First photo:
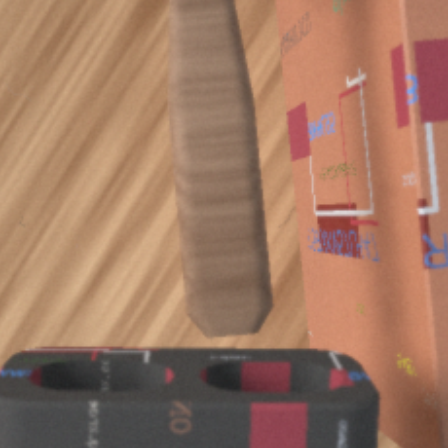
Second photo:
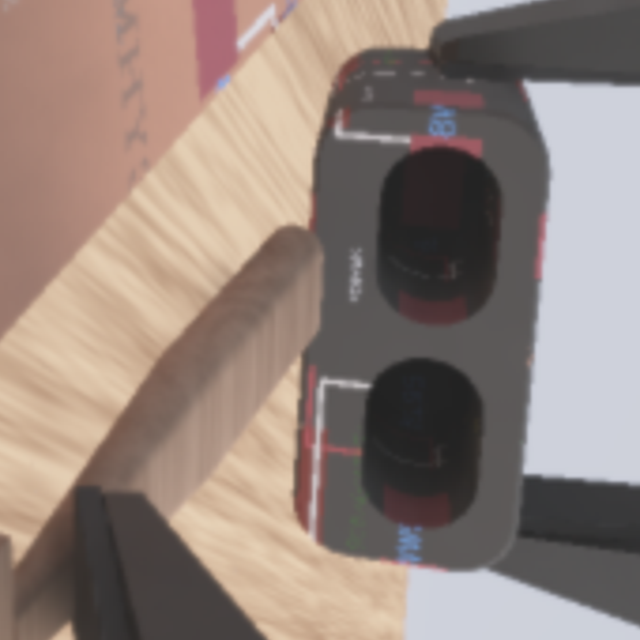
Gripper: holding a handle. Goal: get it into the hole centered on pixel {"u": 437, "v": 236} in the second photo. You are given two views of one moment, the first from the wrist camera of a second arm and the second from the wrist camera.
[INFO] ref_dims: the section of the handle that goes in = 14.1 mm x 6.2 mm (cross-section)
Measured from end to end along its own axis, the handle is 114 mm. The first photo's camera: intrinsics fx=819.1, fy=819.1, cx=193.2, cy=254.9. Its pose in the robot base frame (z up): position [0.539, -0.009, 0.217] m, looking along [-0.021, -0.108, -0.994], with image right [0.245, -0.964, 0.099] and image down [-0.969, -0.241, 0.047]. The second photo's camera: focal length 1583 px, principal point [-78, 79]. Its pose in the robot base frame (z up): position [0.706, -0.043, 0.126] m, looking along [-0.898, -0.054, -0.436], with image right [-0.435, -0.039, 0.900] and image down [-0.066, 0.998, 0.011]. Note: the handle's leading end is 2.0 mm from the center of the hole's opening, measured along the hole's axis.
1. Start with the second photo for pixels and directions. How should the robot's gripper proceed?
Tilt the handle's back end 13 deg right and 6 deg closer to the camera, pivoting on its leading end. Move the handle 14 mm right and 5 mm closer to the camera. Then push it straight in.
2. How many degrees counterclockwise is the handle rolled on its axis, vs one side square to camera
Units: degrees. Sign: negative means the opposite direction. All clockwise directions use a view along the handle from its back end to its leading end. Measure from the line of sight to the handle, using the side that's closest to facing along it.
+32
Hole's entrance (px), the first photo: [271, 376]
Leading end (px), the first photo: [232, 334]
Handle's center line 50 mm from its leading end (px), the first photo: [204, 29]
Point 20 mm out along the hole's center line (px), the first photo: [275, 241]
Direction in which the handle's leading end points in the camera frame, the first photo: [0.09, 1.00, -0.03]
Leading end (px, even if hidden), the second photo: [304, 270]
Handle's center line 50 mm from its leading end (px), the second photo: [134, 478]
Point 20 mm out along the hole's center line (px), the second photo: [440, 292]
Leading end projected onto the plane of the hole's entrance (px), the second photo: [305, 265]
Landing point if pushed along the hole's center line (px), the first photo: [232, 346]
